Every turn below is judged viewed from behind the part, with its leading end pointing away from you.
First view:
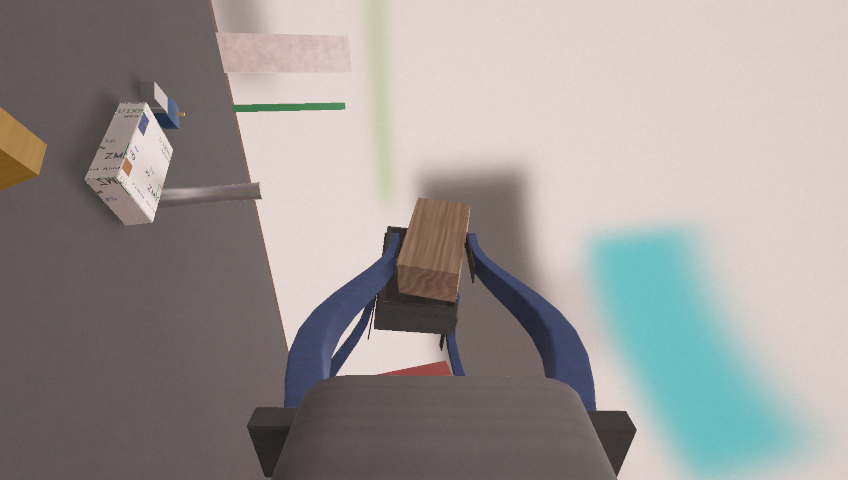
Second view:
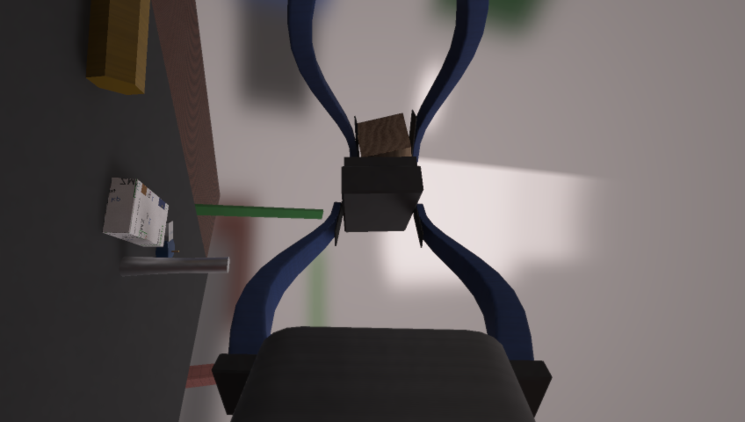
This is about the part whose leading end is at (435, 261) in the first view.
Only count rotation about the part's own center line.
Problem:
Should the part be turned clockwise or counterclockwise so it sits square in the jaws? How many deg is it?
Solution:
Counterclockwise, 11°
